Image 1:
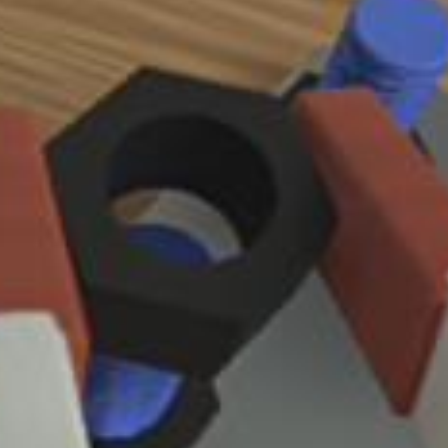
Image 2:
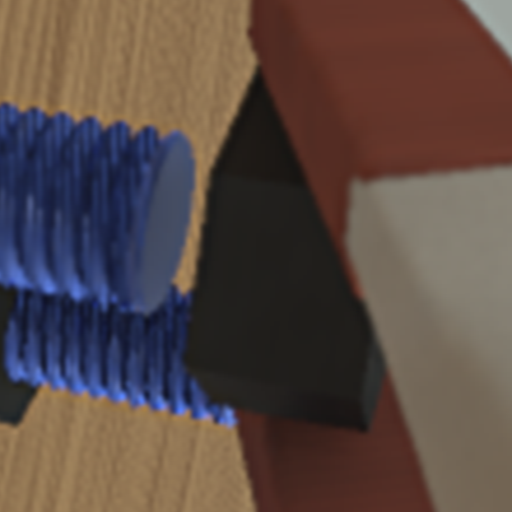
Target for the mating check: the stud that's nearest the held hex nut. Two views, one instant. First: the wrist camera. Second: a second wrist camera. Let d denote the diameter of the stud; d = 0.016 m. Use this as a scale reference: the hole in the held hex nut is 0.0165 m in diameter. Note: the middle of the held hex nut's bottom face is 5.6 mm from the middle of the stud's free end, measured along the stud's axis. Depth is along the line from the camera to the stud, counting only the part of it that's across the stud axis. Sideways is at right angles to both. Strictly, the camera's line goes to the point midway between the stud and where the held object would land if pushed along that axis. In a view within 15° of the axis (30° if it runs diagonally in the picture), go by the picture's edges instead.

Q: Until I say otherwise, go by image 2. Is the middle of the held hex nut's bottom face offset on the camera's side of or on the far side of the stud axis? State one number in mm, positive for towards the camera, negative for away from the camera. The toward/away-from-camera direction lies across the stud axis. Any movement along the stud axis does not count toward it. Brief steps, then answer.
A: Image 2: leading end at (235, 236), stud at (169, 223)
Image 1: leading end at (164, 256), stud at (153, 280)
Let g be the gap along the axis, d the offset away from image 2's camera, and s the offset downward in image 2
s ≈ 0.1 mm
In image 2 it looks 5.4 mm out along the axis: 0.97 g + 0.24 d = 5.4
In image 1 it looks 2.7 mm out along the axis: 0.5 g + 0.86 d - 0.09 s = 2.7
Solving: g = 5.6 mm, d = -0.1 mm
=> 0.1
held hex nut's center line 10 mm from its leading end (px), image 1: (184, 205)
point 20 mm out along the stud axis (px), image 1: (193, 178)
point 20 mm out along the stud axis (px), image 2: (409, 260)
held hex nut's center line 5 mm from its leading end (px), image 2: (295, 245)
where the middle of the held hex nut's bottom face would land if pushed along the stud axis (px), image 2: (169, 224)
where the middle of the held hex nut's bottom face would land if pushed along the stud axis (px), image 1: (153, 282)
